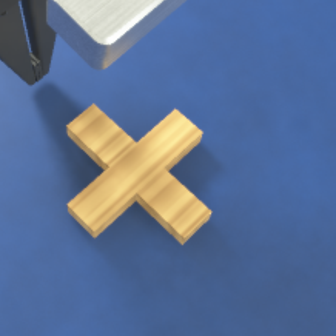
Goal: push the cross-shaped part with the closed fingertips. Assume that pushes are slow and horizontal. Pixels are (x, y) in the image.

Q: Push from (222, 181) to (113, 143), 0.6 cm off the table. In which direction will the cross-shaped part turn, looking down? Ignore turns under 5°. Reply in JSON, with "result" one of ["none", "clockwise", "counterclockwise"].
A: {"result": "counterclockwise"}
